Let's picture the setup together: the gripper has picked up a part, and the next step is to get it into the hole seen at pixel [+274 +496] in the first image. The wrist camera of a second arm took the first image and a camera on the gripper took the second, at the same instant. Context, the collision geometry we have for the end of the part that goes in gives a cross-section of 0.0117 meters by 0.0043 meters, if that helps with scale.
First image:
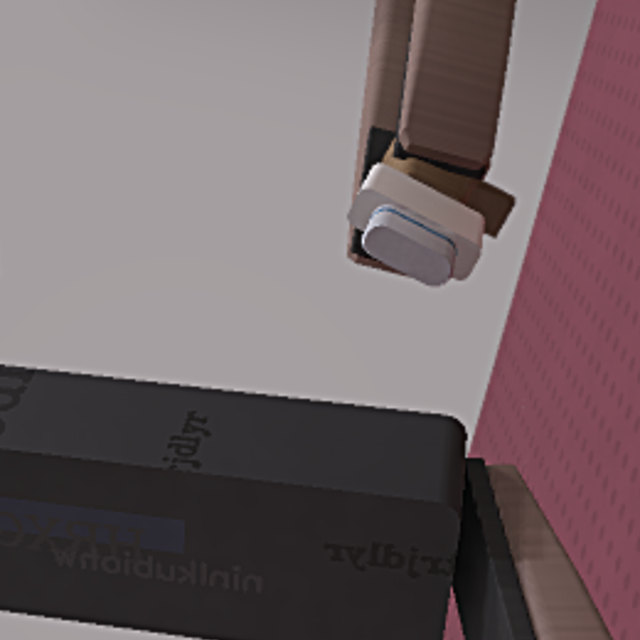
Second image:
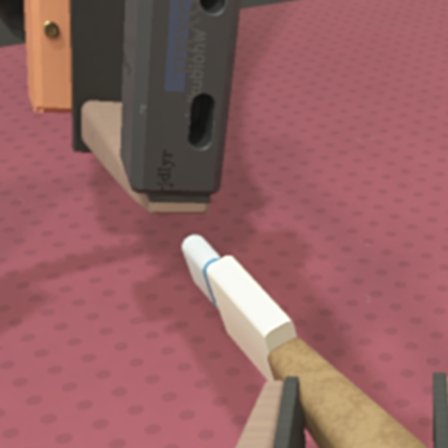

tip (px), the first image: (407, 256)
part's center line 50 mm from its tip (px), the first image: (430, 183)
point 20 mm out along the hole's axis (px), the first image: (300, 391)
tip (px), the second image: (197, 259)
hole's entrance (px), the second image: (201, 122)
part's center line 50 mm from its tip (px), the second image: (347, 429)
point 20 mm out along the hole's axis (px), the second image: (224, 165)
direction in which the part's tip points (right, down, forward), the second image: [-0.58, -0.60, 0.55]
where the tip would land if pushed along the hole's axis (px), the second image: (158, 163)
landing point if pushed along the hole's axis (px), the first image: (377, 439)
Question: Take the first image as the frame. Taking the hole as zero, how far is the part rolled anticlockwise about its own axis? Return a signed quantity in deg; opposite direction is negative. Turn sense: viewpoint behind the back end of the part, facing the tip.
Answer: 22
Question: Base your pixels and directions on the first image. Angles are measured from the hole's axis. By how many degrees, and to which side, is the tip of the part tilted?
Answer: 3° to the left
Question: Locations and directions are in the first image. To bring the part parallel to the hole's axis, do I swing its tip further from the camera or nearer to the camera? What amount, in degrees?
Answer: further, 15°
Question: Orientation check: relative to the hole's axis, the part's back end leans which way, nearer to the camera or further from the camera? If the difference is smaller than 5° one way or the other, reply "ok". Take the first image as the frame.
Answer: further
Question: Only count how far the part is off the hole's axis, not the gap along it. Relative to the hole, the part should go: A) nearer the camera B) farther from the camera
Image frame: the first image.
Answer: B
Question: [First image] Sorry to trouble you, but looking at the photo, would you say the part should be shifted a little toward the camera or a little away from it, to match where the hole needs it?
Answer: away
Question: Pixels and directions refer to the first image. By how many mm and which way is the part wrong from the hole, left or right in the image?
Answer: 8.9 mm right
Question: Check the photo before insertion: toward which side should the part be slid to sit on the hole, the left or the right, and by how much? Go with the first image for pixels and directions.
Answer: The left, 8.9 mm
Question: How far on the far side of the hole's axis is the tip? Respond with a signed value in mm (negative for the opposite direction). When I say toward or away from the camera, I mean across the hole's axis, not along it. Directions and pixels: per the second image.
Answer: 4.8
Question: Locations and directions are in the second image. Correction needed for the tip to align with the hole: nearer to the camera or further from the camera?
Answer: nearer
